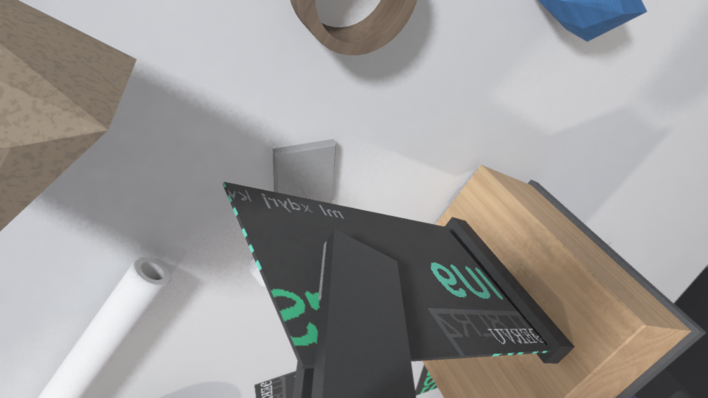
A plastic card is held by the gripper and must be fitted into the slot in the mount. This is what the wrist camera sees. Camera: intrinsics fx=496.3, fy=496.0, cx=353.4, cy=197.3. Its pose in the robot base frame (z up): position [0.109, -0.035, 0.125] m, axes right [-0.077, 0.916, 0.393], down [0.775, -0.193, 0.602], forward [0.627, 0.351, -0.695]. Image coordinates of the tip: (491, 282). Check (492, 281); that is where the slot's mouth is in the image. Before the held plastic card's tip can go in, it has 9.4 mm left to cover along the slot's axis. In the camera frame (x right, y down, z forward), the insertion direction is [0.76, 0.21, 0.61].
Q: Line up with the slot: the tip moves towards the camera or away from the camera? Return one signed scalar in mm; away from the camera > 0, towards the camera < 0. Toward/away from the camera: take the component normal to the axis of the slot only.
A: 6
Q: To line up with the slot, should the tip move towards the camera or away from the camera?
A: away
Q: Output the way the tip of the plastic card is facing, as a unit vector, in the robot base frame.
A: [0.47, 0.88, -0.05]
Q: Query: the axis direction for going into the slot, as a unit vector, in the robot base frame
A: [0.49, 0.87, 0.00]
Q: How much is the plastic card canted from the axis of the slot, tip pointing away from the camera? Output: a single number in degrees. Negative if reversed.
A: 2
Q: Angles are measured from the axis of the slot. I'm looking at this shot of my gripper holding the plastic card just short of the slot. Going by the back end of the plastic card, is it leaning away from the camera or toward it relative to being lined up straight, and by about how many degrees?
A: Toward the camera, 2°
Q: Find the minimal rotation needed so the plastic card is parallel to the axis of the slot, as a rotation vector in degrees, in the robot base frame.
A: [2, -1, -1]
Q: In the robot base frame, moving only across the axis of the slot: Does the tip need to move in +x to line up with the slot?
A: yes
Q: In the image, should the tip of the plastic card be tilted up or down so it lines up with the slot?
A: down
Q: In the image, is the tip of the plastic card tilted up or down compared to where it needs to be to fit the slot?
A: up
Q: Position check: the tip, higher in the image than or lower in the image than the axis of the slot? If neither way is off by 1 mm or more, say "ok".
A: ok
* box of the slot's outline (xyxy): [449, 228, 546, 346]
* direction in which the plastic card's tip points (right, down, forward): [0.75, 0.17, 0.64]
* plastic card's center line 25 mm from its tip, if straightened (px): (440, 273)
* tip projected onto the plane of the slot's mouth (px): (508, 285)
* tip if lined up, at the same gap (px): (475, 278)
